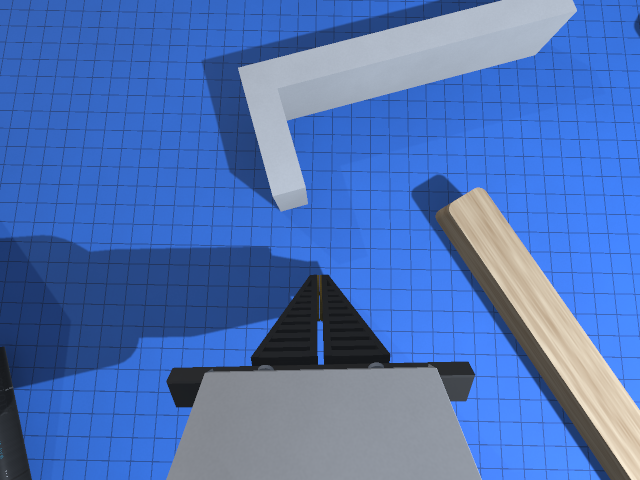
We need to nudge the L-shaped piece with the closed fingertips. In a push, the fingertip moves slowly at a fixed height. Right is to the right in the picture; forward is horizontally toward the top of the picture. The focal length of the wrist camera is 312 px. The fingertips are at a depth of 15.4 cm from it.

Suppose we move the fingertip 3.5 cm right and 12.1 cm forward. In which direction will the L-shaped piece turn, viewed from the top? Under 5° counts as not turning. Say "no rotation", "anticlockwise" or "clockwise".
no rotation

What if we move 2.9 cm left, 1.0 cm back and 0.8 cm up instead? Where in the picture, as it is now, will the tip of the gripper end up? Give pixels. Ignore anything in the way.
[257, 299]

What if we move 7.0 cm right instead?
[460, 278]

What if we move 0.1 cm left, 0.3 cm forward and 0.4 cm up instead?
[316, 271]

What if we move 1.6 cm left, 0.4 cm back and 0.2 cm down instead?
[287, 286]

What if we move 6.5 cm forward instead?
[319, 152]

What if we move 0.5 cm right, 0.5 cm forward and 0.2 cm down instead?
[328, 268]

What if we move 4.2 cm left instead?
[234, 278]
